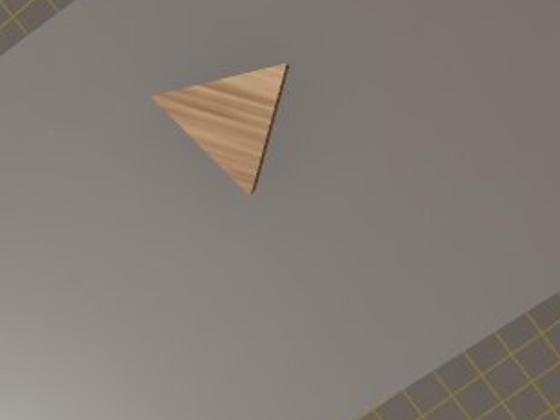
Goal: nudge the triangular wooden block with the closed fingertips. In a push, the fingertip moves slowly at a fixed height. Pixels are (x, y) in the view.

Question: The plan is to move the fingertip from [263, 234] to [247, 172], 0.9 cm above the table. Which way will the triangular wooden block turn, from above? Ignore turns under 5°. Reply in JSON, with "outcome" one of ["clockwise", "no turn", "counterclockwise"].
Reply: {"outcome": "no turn"}

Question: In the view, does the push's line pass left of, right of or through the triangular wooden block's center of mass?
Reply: Through it

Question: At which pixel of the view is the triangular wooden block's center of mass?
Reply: [232, 118]
